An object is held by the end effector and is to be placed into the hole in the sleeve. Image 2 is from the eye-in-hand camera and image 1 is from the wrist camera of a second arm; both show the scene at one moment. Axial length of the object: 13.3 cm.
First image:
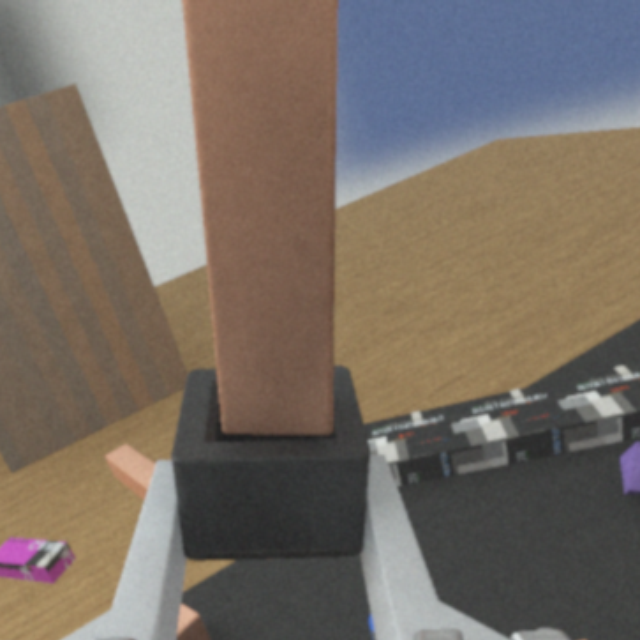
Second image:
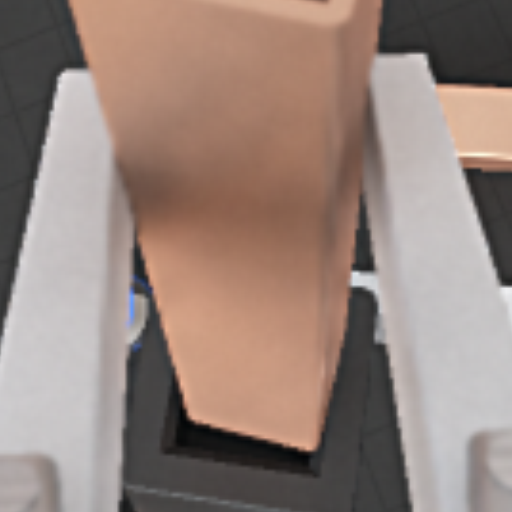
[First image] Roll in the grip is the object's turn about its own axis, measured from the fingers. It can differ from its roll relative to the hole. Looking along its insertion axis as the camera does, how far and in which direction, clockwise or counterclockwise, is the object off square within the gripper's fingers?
It's 17° clockwise off square in the fingers.
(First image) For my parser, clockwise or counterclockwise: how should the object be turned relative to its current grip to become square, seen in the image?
counterclockwise
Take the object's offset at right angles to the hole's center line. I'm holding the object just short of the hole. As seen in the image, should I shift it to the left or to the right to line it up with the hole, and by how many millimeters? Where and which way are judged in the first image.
To the left, 2.1 mm
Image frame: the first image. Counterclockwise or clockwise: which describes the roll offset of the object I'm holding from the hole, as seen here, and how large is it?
Clockwise, 6°.
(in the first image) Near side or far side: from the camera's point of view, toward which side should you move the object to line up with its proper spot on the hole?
Far side
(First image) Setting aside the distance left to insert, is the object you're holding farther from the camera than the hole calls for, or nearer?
Nearer
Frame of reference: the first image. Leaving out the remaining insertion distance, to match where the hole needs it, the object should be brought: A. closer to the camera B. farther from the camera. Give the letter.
B
